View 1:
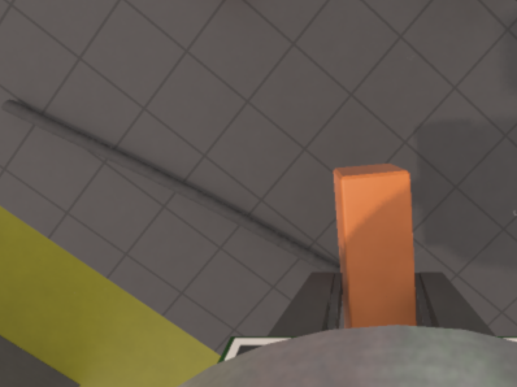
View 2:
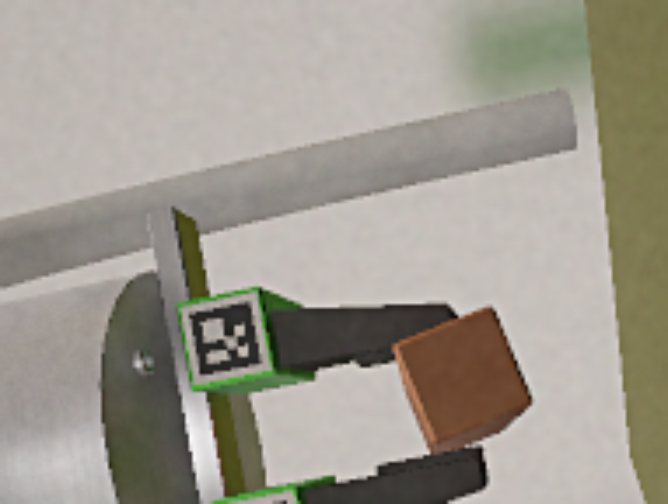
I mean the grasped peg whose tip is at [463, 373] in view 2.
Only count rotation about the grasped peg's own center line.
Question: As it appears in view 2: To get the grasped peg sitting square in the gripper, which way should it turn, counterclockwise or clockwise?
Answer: Clockwise
